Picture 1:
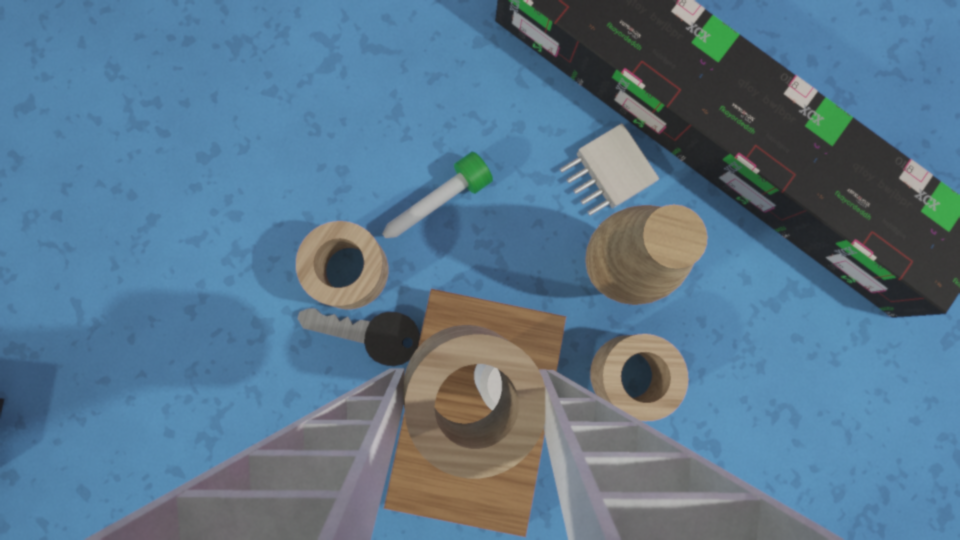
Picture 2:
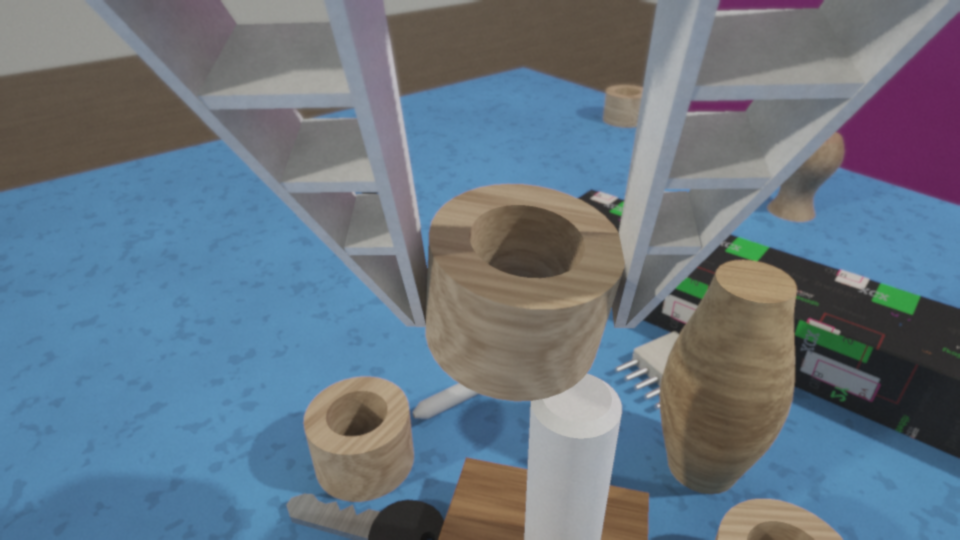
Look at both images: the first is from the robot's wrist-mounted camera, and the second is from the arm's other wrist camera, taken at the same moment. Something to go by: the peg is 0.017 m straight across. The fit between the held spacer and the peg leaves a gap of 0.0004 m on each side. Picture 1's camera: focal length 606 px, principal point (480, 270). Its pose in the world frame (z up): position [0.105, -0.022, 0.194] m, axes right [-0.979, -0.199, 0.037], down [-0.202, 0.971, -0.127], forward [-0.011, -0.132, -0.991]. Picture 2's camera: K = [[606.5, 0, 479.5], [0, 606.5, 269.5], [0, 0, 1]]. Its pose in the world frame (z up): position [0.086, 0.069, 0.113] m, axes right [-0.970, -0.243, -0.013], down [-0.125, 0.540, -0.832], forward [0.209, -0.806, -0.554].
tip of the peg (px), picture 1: (511, 385)
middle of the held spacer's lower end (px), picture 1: (465, 386)
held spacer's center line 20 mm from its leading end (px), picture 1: (476, 405)
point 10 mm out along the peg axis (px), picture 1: (515, 387)
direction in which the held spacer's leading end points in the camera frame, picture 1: [-0.14, -0.01, 0.99]
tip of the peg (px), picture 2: (576, 395)
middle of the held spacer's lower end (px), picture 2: (511, 331)
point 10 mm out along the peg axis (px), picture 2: (581, 355)
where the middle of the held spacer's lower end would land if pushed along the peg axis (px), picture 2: (510, 392)
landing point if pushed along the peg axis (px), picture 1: (464, 383)
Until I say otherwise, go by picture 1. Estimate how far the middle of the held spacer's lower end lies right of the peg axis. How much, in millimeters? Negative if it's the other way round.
-13
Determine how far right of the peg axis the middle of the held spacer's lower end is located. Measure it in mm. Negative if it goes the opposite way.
-13
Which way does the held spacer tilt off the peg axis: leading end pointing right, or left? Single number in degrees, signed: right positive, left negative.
-6
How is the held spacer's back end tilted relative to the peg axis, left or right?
right
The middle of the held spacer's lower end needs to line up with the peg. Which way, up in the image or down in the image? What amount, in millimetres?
down, 1 mm
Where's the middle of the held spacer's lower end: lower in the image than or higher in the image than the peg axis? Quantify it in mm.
higher, 1 mm
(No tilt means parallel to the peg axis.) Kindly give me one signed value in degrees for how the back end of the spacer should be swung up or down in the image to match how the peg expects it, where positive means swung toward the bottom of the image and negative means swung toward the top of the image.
-8°
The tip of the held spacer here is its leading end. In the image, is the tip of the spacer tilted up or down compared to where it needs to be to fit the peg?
up
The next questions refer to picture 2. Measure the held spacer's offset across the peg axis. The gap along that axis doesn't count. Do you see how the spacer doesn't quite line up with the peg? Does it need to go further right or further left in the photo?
It needs to go further right.
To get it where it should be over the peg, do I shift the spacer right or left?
right
